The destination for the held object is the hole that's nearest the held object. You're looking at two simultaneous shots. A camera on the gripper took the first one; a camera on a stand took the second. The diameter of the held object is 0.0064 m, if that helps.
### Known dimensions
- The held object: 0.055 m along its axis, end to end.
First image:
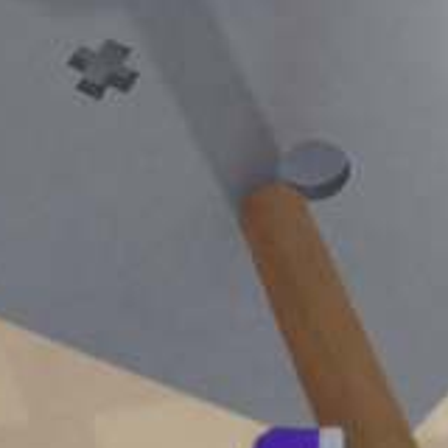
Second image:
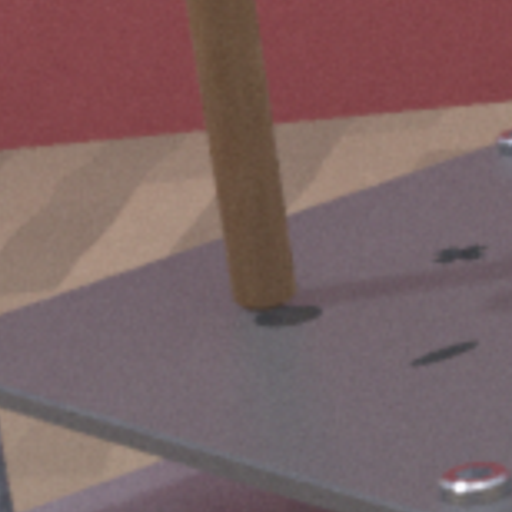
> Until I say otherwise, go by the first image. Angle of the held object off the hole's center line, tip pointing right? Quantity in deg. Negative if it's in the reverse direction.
-10
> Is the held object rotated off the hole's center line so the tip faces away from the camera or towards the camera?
away
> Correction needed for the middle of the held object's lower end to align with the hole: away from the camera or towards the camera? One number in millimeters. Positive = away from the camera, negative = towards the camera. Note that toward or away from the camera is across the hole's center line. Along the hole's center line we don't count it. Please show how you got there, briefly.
The first image: tip at (271, 210), hole at (313, 171)
The second image: tip at (265, 298), hole at (288, 316)
Let g be the gap along the axis, d the offset away from the first image's camera, and s the offset to the right in the first image
s ≈ -4.3 mm
In the first image it looks 2.9 mm out along the axis: 0.59 g + 0.81 d + 0.02 s = 2.9
In the second image it looks 2.0 mm out along the axis: 0.96 g + 0.08 d - 0.27 s = 2.0
Solving: g = 0.6 mm, d = 3.2 mm
Final answer: -3.2
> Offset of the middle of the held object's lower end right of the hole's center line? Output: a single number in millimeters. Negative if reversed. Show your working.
Tip at (271, 210), hole at (313, 171)
Gap along the axis ≈ 0.6 mm
Pushed straight in, it lands at (270, 206)
Its miss has a component of 46.9 px left
Scale that way ≈ 10.97 px/mm
Offset = 46.9 / 10.97 = 4.3 mm
Final answer: -4.3
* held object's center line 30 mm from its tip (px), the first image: (361, 425)
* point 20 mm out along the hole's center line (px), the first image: (336, 317)
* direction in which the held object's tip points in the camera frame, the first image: [-0.32, -0.51, 0.80]
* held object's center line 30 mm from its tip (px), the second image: (222, 15)
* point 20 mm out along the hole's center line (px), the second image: (260, 116)
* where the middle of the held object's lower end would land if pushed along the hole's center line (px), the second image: (266, 304)
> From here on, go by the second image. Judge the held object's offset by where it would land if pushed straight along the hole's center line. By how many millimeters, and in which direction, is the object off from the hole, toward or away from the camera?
5.1 mm away from the camera
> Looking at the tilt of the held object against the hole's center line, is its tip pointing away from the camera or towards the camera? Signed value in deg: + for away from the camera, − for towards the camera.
10
